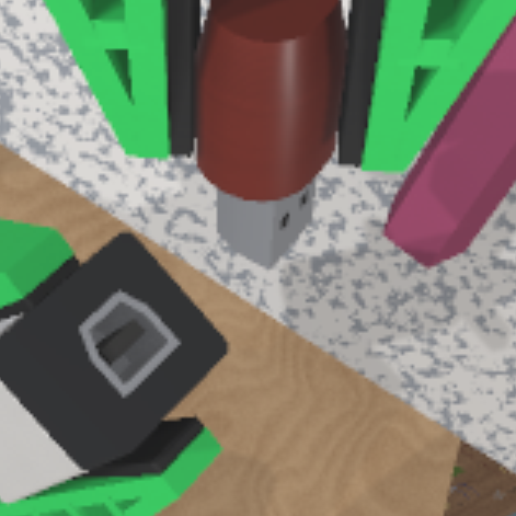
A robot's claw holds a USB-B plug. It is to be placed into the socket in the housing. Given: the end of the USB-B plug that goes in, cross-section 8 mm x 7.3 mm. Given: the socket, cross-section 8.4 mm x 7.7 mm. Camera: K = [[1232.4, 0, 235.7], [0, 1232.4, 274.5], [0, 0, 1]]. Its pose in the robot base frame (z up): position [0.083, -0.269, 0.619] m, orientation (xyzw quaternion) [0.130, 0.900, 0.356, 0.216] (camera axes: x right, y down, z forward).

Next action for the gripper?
Swing the USB-B plug's tail end 24.4 degrees right and 19.4 degrees down in the image, pivoting on its tip. Turn it 3.8 degrees clockwise, as seen from its tail end. Move the USB-B plug 2.1 mm left and 4.0 mm down in the image. Then push it straight in.
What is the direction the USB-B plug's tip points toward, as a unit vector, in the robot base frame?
[0.45, 0.89, -0.08]
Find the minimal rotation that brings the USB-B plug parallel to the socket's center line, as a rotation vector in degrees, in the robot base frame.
[-9, 2, -31]
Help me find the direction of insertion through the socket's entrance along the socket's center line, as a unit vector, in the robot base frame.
[0.83, 0.52, -0.22]
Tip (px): [261, 231]
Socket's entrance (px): [126, 339]
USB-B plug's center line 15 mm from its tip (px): [267, 127]
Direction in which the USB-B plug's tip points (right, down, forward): [-0.02, 0.62, 0.79]
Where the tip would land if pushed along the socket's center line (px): [142, 309]
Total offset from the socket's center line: 4.5 mm
